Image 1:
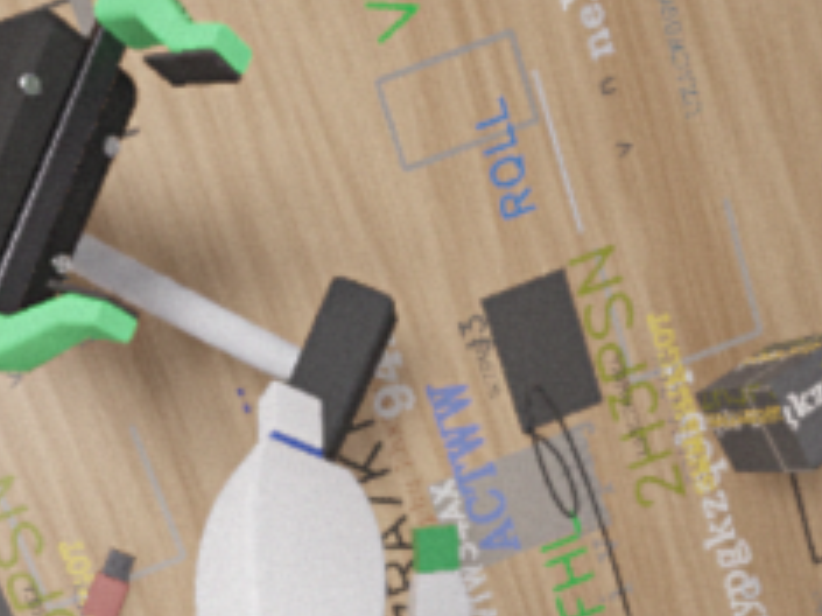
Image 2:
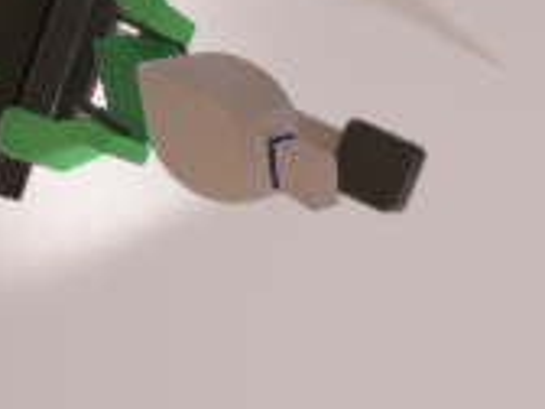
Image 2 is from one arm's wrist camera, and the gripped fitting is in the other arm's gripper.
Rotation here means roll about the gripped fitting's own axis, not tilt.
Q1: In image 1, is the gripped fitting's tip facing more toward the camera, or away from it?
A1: Away
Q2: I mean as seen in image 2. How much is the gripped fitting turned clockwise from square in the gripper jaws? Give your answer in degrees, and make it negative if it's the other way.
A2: -31
